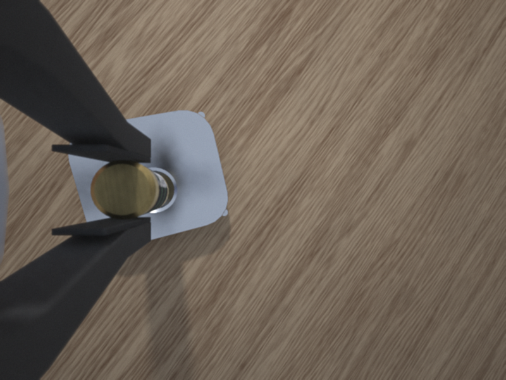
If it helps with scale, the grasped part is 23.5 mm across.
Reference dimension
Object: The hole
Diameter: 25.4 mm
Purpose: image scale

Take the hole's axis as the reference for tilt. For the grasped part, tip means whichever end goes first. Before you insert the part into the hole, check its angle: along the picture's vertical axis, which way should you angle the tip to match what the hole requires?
Up
